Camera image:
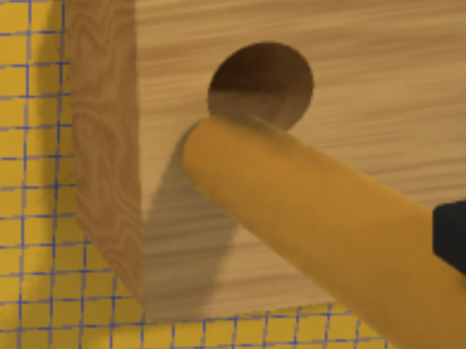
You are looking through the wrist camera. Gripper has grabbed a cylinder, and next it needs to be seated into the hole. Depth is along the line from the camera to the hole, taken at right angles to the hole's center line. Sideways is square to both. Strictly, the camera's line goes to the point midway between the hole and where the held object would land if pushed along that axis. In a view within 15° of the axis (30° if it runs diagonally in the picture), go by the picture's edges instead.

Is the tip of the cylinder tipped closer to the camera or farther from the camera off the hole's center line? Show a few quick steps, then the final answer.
If it were straight, the cylinder would be seen about 34° from end-on
It's seen about 27° from end-on
Its back end leans 34 - 27 = 7° closer to the camera, so its tip points farther from the camera
Final answer: Farther
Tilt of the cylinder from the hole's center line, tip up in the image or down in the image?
Down
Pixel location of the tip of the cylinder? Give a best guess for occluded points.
(227, 154)
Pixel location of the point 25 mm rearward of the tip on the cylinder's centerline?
(279, 188)
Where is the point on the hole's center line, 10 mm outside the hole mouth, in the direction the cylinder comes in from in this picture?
(283, 107)
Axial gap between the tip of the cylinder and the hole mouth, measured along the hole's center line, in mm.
3.1 mm
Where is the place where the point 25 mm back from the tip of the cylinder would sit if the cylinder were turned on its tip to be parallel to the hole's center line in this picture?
(286, 200)
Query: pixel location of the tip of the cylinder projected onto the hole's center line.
(267, 97)
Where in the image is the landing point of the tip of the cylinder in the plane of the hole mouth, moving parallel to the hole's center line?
(220, 149)
